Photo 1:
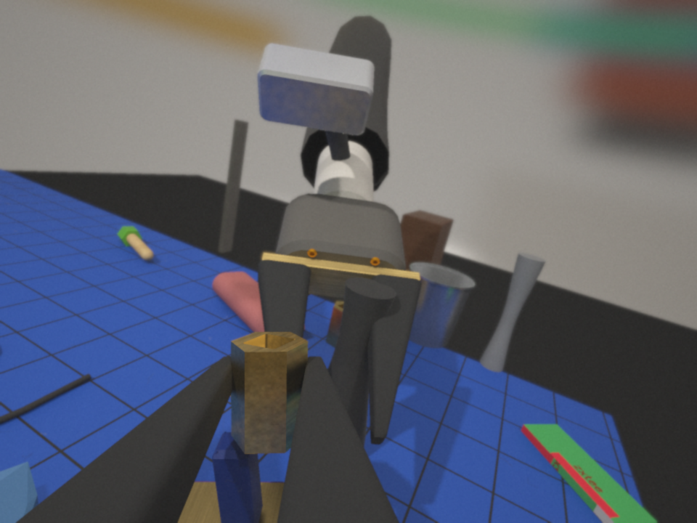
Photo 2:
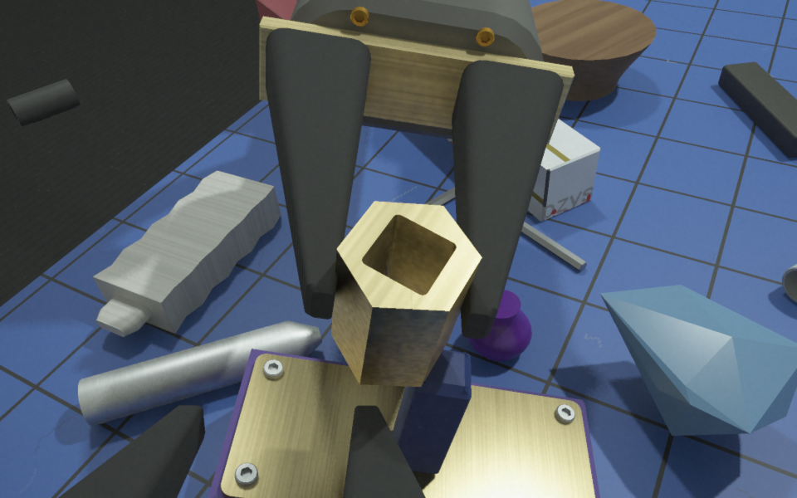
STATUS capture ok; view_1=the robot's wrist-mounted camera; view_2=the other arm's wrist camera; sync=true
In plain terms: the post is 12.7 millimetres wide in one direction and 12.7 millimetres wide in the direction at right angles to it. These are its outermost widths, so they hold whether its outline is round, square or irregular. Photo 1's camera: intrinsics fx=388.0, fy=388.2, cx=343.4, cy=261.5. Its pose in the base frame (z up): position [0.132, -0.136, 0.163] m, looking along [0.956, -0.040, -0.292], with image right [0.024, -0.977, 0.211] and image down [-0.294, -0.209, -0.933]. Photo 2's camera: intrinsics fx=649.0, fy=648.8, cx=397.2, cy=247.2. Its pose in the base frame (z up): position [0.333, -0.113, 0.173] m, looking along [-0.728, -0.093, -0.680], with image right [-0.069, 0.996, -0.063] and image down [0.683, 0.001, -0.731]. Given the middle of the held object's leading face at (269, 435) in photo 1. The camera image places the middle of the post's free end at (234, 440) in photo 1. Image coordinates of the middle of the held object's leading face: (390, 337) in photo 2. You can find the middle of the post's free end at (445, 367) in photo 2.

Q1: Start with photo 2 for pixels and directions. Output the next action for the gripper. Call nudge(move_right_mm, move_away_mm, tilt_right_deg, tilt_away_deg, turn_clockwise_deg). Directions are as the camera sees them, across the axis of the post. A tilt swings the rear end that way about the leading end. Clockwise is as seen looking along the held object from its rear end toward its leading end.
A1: nudge(13.6, 0.4, 0, 12, -24)
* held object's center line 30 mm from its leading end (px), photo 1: (269, 351)
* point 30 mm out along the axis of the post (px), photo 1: (225, 367)
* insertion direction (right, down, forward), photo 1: [0.01, 0.96, 0.29]
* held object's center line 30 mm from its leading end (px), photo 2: (407, 264)
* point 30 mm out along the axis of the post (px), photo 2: (478, 275)
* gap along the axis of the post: 4.5 mm
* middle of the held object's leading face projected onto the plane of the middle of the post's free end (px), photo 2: (387, 350)
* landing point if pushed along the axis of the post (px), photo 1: (270, 445)
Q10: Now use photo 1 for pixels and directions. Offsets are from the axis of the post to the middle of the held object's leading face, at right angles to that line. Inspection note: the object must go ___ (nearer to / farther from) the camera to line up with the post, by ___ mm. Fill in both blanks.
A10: Farther from, 6.2 mm
